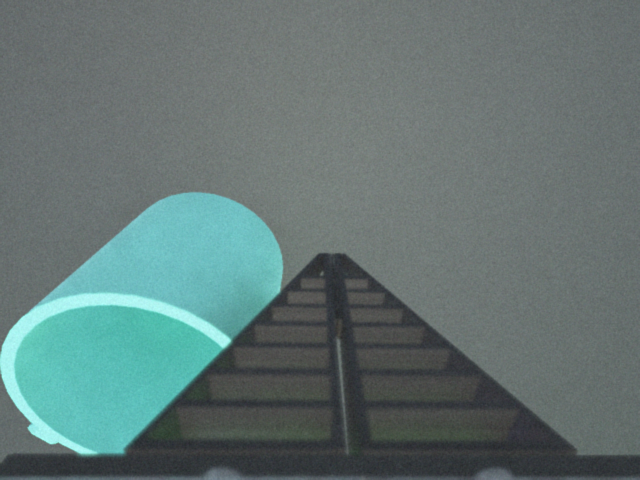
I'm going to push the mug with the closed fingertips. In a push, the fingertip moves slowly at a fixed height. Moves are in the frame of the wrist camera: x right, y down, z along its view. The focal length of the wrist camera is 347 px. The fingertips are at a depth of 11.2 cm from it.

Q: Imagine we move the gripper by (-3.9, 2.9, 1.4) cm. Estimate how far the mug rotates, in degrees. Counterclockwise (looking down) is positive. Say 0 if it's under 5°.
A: -11
